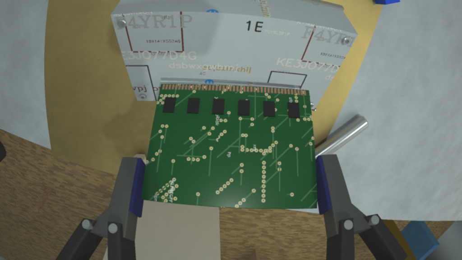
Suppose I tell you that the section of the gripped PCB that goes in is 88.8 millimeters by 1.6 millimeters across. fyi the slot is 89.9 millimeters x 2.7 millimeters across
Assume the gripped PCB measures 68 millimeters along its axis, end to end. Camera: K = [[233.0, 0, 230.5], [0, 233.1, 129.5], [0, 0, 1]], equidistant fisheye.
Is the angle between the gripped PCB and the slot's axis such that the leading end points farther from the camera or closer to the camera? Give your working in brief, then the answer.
Leading end at (234, 86)
50 mm back along its center line: (230, 171)
If it were straight, that would be at (236, 166)
The difference has a component of 5.6 px farther from the camera
At about 0.75 px/mm, that's 5.6 / 0.75 = 7.5 mm
Its tail end leans asin(7.5 / 50) = 9° that way, so its leading end points closer to the camera
Answer: Closer
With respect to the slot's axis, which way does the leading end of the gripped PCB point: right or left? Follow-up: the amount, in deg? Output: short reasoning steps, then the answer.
Leading end at (234, 86)
50 mm back along its center line: (230, 171)
If it were straight, that would be at (236, 166)
The difference has a component of 6.4 px left
At about 2.06 px/mm, that's 6.4 / 2.06 = 3.1 mm
Its tail end leans asin(3.1 / 50) = 4° that way, so its leading end points right
Answer: Right, 4°
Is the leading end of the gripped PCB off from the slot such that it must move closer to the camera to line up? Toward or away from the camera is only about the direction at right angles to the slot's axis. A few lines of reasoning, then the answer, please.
Leading end at (234, 86), slot at (232, 82)
Gap along the axis ≈ 7.7 mm
Pushed straight in, it lands at (234, 76)
Its miss has a component of 5.9 px closer to the camera
Scale that way ≈ 1.11 px/mm
Offset = 5.9 / 1.11 = 5.3 mm
Answer: No
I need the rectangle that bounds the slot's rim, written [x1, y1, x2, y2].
[162, 78, 299, 89]
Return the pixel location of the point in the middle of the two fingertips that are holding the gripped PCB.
(229, 163)
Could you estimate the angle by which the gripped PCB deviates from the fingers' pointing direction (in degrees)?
13°
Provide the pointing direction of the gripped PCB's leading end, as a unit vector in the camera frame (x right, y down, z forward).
[0.05, -0.92, 0.38]
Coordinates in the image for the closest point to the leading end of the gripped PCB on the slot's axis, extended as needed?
(232, 91)
